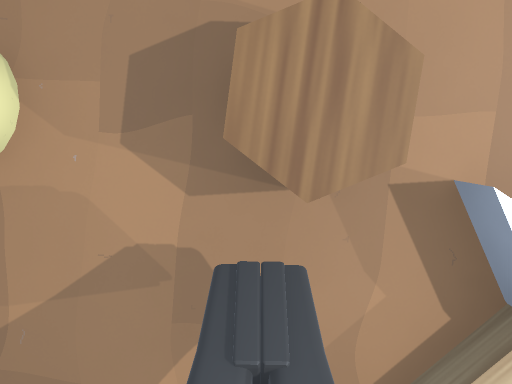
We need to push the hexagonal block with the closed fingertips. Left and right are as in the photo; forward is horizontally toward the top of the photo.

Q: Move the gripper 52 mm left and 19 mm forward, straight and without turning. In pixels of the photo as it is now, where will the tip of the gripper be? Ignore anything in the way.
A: [43, 221]

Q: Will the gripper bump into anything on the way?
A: No
